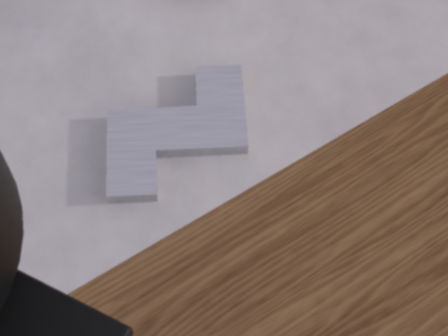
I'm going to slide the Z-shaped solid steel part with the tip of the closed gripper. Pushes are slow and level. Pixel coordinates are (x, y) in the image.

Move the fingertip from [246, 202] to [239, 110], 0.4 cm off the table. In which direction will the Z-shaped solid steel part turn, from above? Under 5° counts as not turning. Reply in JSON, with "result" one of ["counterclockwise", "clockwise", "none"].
{"result": "counterclockwise"}
